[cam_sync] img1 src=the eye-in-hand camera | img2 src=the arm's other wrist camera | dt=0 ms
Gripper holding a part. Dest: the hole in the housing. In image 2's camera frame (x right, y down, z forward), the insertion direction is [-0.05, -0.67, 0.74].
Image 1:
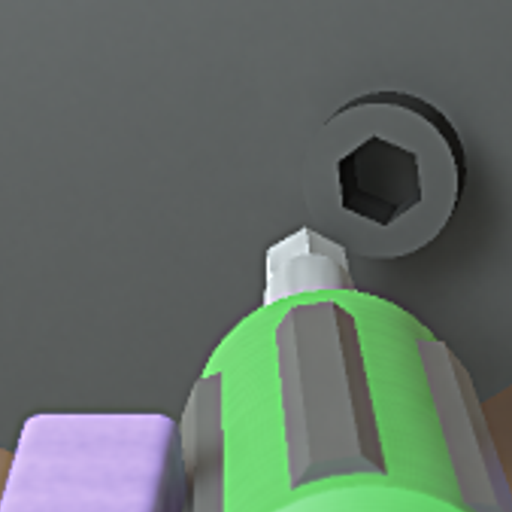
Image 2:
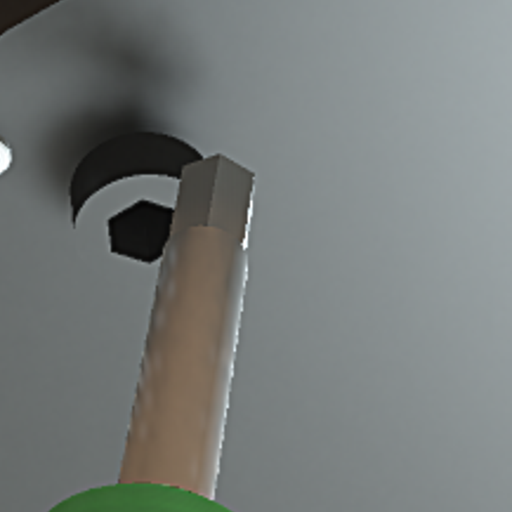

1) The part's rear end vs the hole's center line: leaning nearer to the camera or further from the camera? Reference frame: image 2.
Nearer
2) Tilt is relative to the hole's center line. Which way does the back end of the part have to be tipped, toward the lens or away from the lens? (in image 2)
Away from the lens
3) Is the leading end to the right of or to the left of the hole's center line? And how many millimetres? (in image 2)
Right, 7 mm
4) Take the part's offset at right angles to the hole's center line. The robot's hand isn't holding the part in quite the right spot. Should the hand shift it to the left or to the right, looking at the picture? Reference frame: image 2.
It should shift it to the left.
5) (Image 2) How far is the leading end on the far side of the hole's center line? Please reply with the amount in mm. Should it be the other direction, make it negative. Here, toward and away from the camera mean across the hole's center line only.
-6
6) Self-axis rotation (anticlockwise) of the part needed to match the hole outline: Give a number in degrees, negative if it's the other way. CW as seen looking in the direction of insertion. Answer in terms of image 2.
7
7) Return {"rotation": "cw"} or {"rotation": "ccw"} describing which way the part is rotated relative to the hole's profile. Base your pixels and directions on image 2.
{"rotation": "cw"}
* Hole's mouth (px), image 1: [379, 181]
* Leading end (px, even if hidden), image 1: [306, 268]
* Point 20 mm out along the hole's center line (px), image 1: [341, 231]
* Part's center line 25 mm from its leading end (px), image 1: [318, 347]
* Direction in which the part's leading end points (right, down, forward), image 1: [-0.15, -0.21, 0.97]
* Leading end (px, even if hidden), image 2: [218, 183]
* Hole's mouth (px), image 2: [146, 231]
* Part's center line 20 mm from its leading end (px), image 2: [190, 342]
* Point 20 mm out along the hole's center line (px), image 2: [163, 394]
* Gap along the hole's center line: 2 mm
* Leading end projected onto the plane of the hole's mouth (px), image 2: [215, 168]
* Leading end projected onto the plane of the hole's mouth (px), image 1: [310, 263]
